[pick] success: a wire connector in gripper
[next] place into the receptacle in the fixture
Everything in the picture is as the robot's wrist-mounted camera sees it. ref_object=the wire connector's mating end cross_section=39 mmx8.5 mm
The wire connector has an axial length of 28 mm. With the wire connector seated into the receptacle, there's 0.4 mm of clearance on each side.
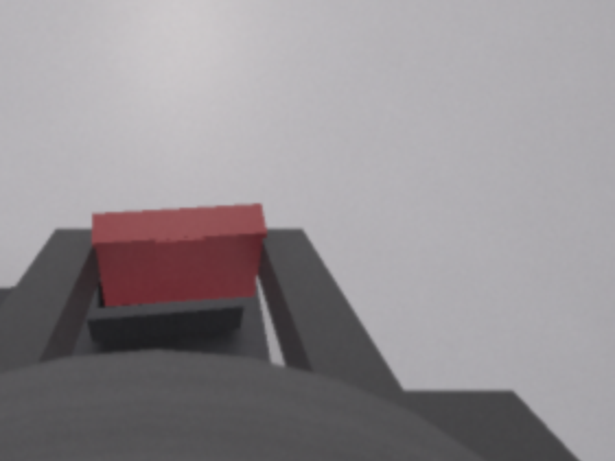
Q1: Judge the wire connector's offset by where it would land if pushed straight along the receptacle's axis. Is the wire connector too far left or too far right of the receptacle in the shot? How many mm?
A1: Right, 4.4 mm

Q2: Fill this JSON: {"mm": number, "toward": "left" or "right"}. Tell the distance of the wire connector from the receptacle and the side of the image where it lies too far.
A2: {"mm": 4.4, "toward": "right"}

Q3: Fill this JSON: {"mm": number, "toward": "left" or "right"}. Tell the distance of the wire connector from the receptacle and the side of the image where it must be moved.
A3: {"mm": 4.4, "toward": "left"}

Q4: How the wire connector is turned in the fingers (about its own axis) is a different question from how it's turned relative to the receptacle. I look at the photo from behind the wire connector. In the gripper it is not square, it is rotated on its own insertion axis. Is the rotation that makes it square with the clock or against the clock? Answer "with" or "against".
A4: with

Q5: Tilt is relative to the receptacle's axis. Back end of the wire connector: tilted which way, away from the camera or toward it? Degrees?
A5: Away from the camera, 6°

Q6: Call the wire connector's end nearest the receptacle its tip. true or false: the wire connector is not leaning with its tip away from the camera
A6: true

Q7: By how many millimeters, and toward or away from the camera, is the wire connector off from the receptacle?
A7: 12.0 mm toward the camera.

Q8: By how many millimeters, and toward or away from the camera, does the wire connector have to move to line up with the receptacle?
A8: 12.0 mm away from the camera.
